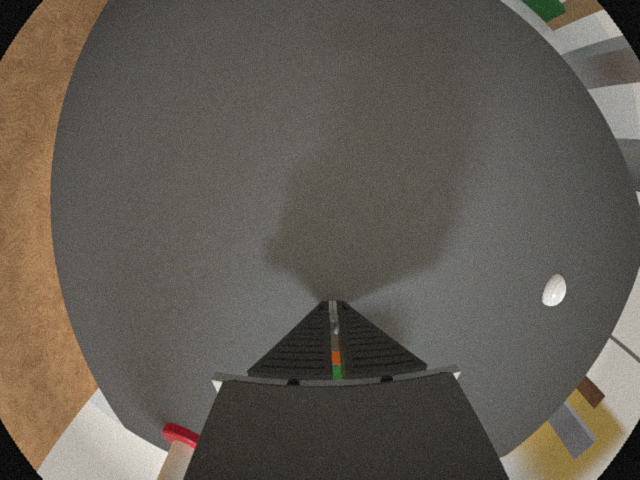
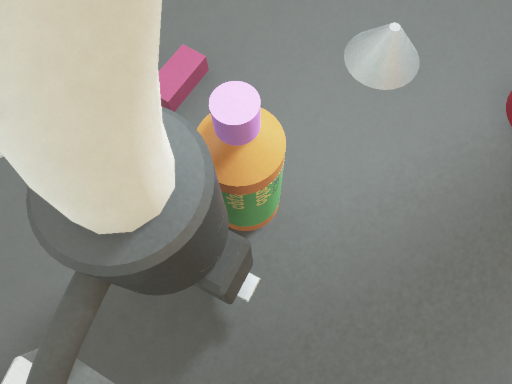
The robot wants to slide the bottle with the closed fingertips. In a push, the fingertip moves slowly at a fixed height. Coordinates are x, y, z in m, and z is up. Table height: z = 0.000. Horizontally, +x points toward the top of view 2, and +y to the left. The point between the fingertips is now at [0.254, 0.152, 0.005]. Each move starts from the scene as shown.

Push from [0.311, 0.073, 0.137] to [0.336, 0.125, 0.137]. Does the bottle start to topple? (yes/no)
yes

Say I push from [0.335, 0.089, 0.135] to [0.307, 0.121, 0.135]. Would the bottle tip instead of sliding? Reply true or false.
true

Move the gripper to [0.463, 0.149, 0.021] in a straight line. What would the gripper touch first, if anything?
The bottle
